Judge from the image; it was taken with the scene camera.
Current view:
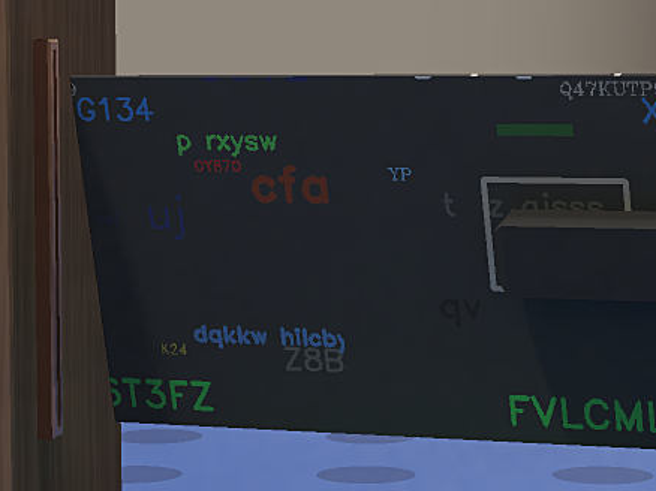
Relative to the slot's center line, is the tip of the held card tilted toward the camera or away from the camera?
Away
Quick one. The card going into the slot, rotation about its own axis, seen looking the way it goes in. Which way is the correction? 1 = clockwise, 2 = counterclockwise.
1
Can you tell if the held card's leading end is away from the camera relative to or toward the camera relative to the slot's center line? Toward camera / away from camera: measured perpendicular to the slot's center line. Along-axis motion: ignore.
Away
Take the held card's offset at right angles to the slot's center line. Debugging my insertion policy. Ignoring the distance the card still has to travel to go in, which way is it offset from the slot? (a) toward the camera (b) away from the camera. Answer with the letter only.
b
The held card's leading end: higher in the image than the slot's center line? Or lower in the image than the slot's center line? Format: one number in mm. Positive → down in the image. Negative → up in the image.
1.9
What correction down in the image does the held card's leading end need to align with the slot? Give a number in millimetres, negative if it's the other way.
-1.9
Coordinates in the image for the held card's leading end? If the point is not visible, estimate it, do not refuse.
x=93, y=251
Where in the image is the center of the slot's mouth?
x=57, y=237
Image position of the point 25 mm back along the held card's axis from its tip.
x=252, y=255
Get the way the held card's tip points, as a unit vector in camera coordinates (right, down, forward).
[-0.93, 0.03, 0.37]
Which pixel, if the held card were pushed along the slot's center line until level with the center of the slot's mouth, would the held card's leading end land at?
x=70, y=251
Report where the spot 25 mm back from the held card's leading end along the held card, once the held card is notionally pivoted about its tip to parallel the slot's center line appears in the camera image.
x=258, y=252
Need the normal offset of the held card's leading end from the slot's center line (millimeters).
6.7 mm
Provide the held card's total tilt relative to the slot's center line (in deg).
7°
